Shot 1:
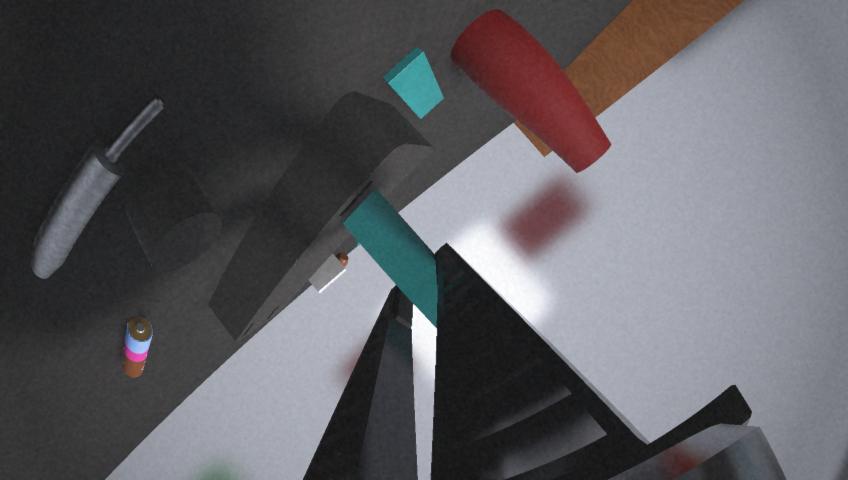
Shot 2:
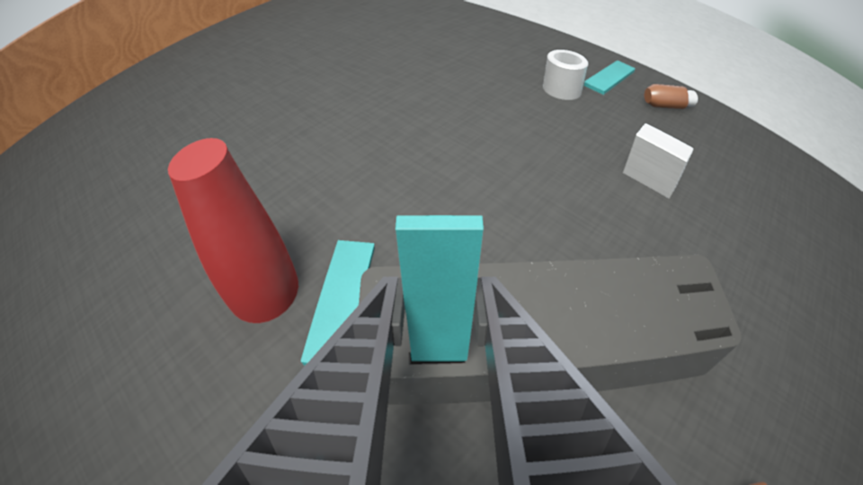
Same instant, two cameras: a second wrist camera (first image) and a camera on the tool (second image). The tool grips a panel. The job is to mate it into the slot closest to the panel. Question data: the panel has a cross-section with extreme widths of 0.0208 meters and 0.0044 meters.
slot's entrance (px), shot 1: [356, 198]
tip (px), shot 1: [359, 206]
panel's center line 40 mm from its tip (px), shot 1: [422, 277]
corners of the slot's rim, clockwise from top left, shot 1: [369, 182], [374, 181], [344, 213], [339, 215]
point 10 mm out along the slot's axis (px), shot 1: [371, 215]
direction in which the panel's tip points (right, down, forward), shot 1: [-0.66, -0.75, 0.00]
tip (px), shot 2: [439, 355]
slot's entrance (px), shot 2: [437, 357]
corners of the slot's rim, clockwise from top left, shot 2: [409, 352], [464, 351], [464, 362], [409, 364]
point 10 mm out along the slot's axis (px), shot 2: [436, 346]
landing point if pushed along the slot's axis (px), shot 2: [439, 359]
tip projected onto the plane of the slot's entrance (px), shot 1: [354, 200]

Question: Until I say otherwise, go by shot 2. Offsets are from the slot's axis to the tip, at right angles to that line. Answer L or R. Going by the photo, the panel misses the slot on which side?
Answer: R

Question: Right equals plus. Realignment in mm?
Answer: -1 mm
